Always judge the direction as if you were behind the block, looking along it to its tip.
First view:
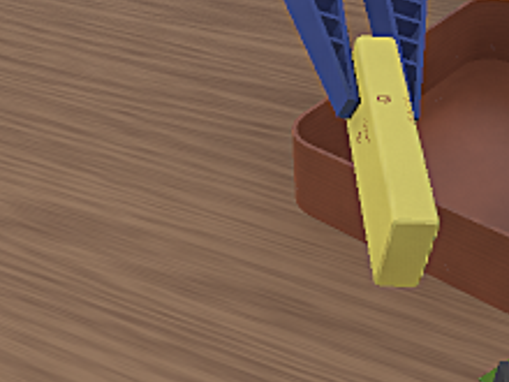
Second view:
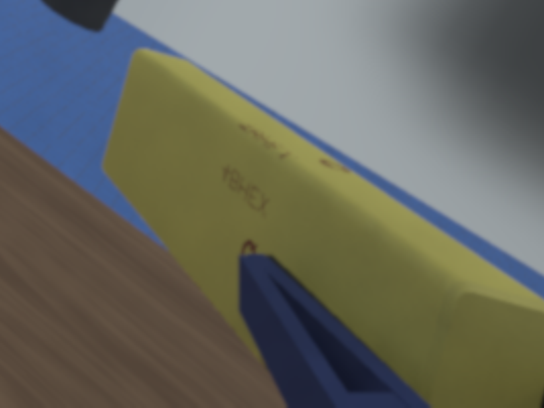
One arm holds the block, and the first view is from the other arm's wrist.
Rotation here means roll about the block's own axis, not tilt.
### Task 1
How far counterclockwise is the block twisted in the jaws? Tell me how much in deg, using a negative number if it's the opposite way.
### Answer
-16
